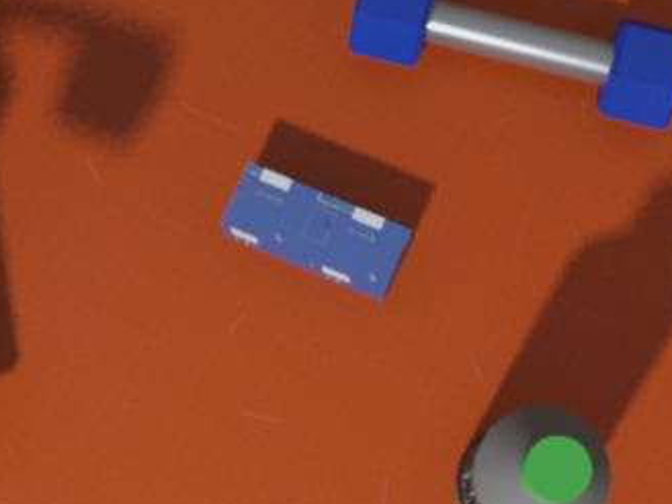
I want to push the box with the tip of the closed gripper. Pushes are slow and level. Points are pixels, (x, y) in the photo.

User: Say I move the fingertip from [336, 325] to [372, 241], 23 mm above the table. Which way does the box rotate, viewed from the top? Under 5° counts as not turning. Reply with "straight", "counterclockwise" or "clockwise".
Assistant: counterclockwise
